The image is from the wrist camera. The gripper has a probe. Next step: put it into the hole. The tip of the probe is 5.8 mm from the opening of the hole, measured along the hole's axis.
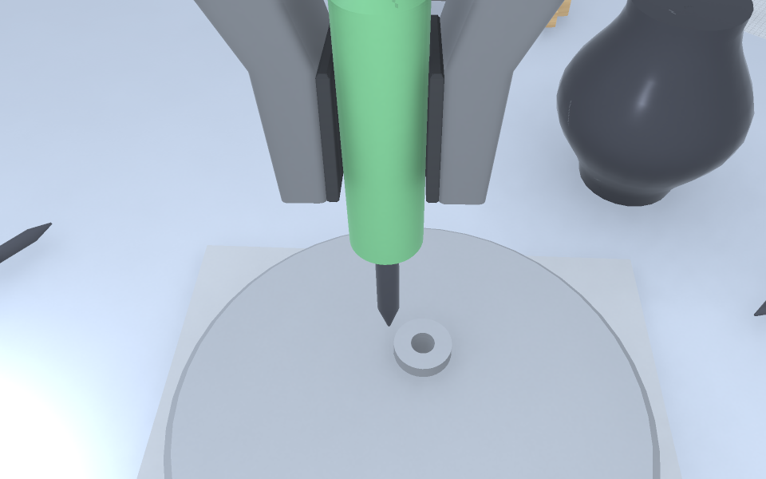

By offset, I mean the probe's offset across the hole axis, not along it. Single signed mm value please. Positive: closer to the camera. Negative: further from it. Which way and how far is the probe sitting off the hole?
-0.8
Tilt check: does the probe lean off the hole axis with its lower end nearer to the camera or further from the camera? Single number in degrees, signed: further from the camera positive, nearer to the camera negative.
-3
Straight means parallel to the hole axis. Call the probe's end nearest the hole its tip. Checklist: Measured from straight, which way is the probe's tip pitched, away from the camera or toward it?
The tip is pitched 3° toward the camera.
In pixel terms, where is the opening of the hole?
(422, 342)
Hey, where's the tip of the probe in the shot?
(388, 325)
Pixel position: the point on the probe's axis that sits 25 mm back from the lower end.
(386, 247)
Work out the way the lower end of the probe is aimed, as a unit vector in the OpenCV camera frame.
[0.02, 0.67, 0.74]
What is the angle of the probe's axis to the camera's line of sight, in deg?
35
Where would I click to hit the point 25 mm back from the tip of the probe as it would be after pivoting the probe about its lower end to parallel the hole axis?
(387, 251)
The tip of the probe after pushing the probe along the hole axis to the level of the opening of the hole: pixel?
(389, 339)
